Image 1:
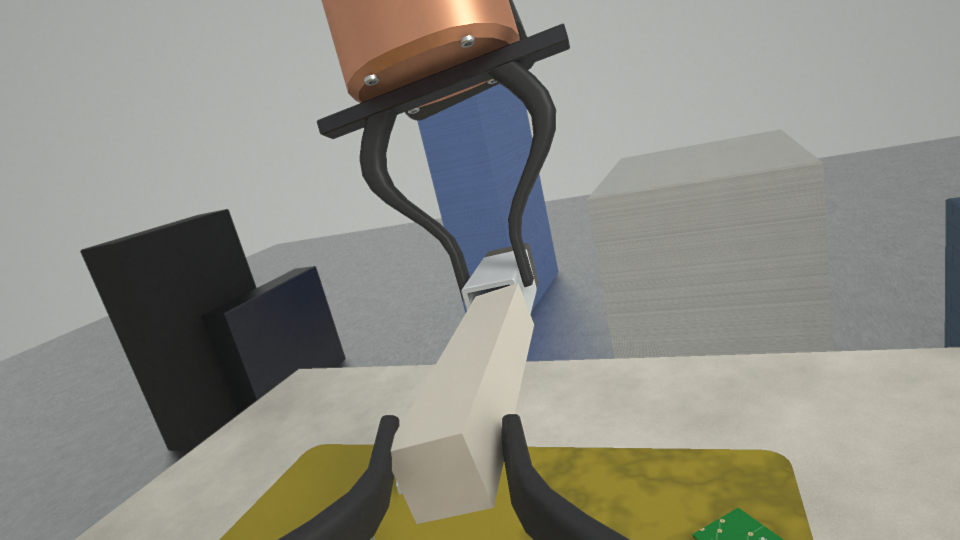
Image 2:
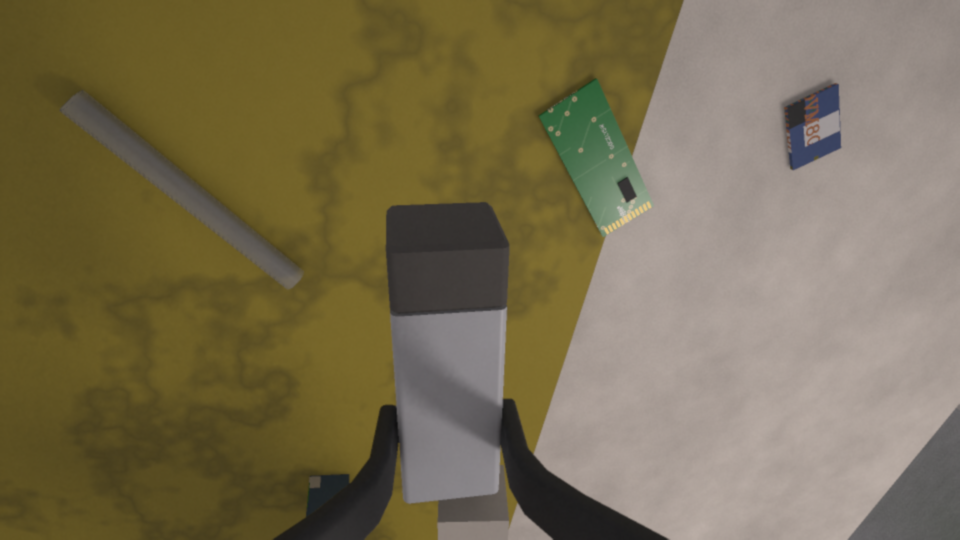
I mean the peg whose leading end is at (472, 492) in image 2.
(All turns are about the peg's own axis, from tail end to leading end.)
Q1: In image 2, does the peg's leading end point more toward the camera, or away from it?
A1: Toward

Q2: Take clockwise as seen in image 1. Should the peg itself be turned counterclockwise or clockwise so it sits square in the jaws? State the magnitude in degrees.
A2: Clockwise, 22°

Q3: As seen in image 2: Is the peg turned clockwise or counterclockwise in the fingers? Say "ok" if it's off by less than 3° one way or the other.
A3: Clockwise

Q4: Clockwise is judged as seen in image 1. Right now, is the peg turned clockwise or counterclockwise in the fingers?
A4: Counterclockwise

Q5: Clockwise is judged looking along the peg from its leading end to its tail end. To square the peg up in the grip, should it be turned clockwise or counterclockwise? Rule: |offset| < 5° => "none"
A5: Counterclockwise

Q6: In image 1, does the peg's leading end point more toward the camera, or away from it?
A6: Away
